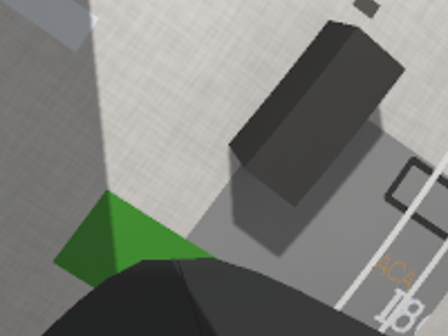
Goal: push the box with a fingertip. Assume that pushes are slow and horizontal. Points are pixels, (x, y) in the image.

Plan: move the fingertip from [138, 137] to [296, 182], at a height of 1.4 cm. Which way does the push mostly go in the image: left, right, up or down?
right

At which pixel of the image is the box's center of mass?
[313, 109]

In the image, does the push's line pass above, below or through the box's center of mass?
Below it

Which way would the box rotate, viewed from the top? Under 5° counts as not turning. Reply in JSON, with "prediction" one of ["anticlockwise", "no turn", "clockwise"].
{"prediction": "anticlockwise"}
